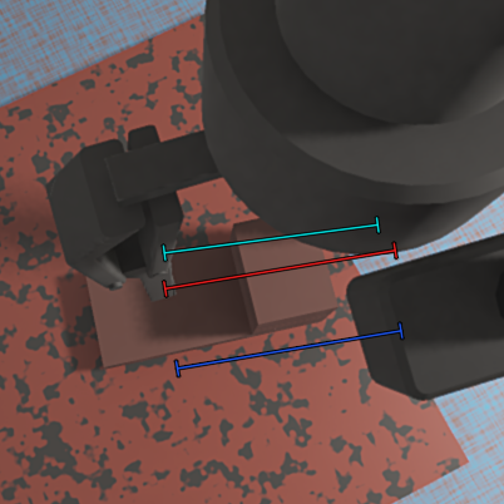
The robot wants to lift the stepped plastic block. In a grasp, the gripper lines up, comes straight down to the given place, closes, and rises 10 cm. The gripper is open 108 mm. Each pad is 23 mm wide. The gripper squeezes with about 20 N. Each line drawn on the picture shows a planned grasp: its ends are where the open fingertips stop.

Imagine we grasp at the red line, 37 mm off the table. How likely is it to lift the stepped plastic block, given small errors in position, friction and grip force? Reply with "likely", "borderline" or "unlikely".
likely
